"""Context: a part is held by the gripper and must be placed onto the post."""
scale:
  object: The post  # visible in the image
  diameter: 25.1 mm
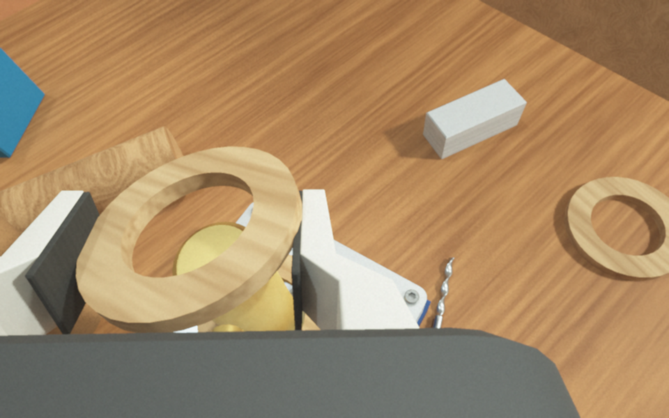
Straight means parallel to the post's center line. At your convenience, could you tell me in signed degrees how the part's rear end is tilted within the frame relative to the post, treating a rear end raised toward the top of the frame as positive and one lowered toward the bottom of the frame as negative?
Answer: +15°
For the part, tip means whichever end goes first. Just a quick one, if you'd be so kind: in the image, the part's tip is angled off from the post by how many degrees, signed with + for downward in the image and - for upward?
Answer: +15°
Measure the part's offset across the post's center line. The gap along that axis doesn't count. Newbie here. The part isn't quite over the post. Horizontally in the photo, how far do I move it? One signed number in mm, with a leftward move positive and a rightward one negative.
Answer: +0.7 mm
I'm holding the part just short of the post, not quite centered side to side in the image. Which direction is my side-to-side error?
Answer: Rightward.
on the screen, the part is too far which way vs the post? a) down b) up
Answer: b
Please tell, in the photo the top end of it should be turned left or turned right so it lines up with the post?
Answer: right
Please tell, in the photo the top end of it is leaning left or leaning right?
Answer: left
